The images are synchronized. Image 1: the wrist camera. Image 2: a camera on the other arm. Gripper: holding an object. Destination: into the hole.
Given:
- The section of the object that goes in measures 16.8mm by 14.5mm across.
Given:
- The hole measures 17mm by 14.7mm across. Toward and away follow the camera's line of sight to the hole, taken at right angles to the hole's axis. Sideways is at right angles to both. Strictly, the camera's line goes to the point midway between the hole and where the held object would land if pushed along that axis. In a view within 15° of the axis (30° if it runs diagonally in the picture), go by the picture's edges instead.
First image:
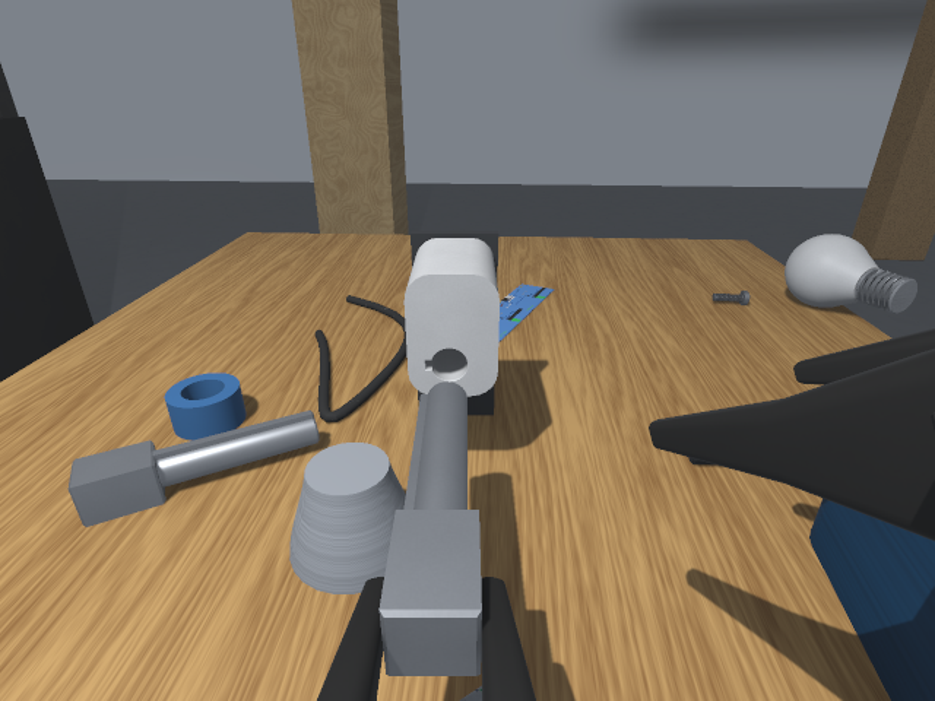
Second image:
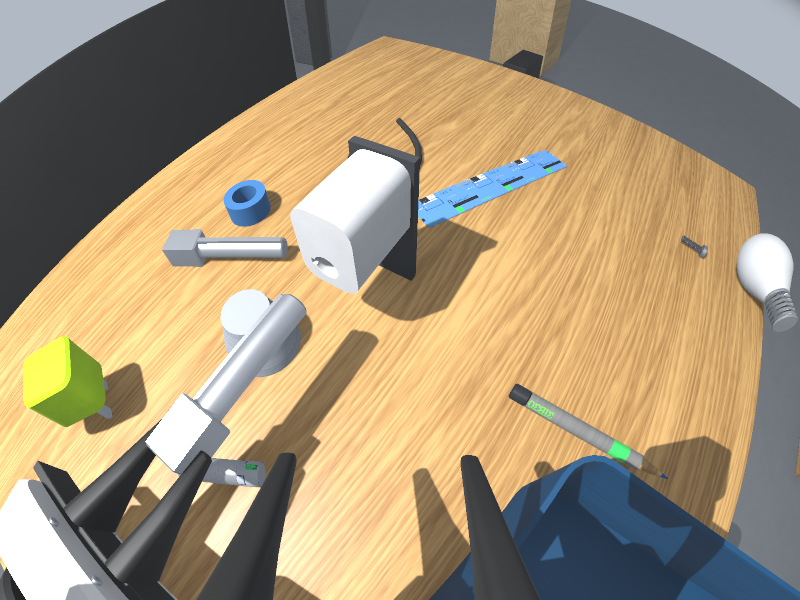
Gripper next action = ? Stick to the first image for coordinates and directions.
It's lined up and straight, so slide it straight in.
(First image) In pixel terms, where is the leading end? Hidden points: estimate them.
(447, 397)
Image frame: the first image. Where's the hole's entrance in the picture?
(449, 365)
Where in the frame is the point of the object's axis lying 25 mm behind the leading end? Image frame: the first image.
(444, 438)
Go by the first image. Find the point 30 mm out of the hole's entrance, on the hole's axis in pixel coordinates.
(446, 404)
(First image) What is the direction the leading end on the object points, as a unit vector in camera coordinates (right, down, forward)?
[0.00, -0.45, 0.89]
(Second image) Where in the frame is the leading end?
(296, 302)
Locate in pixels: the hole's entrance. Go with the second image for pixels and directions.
(326, 267)
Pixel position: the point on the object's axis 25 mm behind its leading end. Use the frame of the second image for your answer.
(264, 341)
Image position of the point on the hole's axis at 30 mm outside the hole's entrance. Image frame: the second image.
(289, 310)
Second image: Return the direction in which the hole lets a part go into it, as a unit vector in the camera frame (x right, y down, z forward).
[0.52, -0.72, 0.47]
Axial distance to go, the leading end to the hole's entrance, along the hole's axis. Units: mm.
25 mm
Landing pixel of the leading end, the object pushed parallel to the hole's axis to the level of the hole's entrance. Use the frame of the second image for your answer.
(326, 267)
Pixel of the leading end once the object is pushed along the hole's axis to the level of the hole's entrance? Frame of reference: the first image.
(449, 365)
